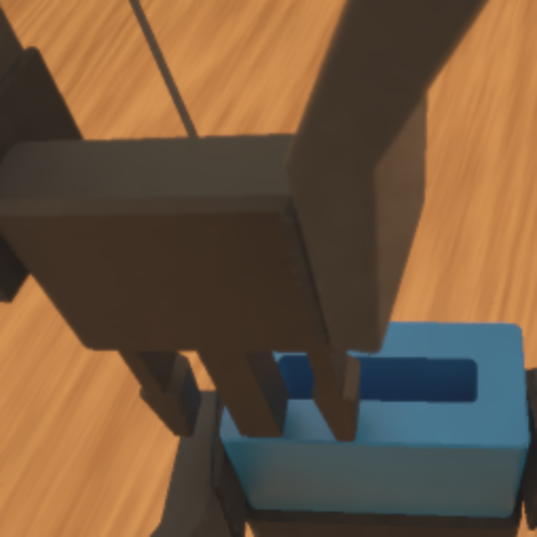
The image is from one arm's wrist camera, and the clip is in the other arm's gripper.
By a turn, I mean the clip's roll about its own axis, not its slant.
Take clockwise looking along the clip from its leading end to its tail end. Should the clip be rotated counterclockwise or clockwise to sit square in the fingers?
Counterclockwise
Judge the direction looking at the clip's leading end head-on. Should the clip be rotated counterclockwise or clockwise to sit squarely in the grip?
Counterclockwise
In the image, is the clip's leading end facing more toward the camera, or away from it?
Away
